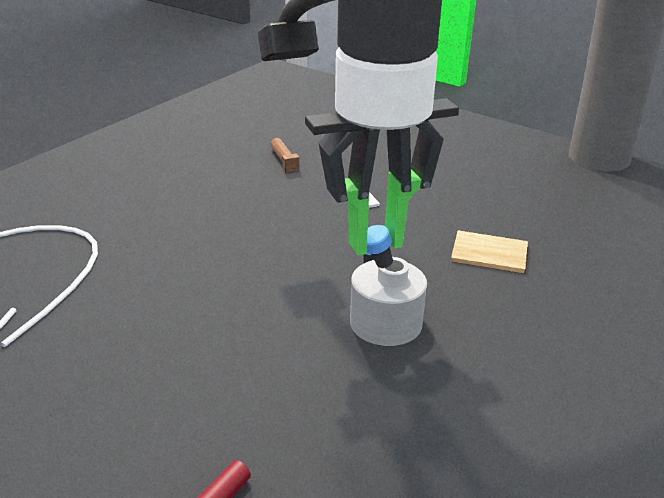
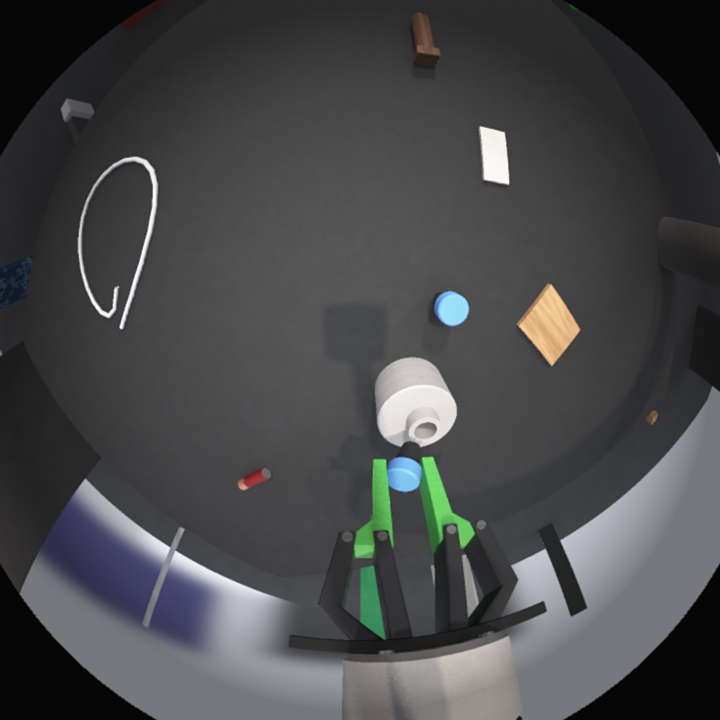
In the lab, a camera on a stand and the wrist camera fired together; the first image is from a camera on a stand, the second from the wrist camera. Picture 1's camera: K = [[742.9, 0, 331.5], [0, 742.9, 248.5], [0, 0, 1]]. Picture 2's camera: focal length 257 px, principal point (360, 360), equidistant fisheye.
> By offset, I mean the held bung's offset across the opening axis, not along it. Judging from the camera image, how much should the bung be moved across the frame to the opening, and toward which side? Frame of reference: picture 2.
11.9 mm toward the right
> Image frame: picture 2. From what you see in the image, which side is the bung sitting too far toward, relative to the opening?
The left
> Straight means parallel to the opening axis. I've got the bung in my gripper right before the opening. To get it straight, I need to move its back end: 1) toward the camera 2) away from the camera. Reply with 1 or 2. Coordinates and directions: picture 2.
2
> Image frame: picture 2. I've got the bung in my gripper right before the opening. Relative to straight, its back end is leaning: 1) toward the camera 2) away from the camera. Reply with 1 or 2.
1
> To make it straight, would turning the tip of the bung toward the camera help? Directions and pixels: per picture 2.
Yes
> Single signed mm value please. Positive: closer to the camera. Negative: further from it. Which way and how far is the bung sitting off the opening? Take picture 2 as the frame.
-2.6
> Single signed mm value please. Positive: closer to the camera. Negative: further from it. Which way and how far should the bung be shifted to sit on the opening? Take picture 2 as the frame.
2.6
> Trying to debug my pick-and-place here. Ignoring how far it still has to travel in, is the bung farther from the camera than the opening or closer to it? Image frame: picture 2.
Farther
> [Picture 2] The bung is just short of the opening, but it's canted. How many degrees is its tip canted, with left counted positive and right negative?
-19.5°
